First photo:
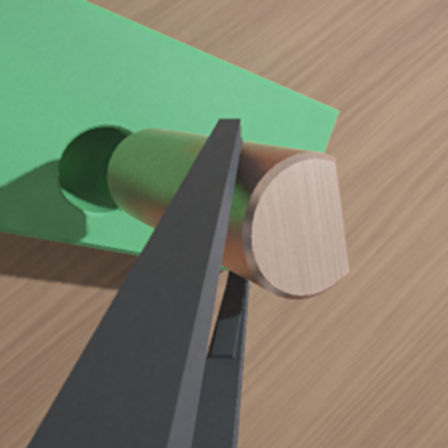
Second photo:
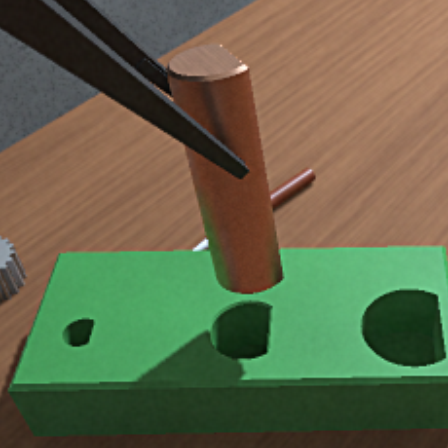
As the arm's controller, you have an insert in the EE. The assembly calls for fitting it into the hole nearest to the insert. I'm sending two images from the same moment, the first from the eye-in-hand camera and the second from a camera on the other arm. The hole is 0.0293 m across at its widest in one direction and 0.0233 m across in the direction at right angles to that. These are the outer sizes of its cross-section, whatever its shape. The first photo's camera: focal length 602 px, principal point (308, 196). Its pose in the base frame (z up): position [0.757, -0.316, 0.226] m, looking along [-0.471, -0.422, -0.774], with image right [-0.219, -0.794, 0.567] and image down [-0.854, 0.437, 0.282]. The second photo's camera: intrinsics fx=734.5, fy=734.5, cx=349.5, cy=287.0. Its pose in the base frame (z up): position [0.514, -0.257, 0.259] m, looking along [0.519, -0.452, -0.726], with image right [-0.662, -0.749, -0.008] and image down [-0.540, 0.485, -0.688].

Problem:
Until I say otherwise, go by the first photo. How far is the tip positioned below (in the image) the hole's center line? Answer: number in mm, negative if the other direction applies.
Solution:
-4.3
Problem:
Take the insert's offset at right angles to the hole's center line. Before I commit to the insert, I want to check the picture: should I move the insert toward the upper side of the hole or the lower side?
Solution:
Move it toward the lower side in the picture.
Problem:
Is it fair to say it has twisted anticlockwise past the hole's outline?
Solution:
Yes
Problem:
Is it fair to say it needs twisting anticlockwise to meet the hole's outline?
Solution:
No
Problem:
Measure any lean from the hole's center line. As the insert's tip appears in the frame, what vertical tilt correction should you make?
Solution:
Tip tilted up
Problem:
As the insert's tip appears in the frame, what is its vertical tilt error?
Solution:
Tip tilted down
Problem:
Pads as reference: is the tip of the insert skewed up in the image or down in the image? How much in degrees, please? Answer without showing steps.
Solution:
down, 13.9°
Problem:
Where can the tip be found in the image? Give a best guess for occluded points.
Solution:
(153, 174)
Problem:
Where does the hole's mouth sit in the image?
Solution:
(105, 171)
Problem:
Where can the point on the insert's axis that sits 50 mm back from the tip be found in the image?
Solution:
(228, 199)
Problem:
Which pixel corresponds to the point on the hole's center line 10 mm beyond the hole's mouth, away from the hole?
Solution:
(115, 179)
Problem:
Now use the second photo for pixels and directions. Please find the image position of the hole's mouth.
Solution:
(246, 329)
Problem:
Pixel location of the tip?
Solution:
(252, 272)
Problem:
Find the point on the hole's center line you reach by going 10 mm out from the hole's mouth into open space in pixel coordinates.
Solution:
(243, 312)
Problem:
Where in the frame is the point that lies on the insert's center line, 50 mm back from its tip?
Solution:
(229, 157)
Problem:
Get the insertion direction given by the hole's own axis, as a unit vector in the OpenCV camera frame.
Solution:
[0.01, 0.69, 0.73]
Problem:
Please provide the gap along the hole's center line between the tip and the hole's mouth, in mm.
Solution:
25.2 mm
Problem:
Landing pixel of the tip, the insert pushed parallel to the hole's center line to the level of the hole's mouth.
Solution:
(259, 316)
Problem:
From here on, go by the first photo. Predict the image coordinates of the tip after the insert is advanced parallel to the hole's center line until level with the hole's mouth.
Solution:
(125, 155)
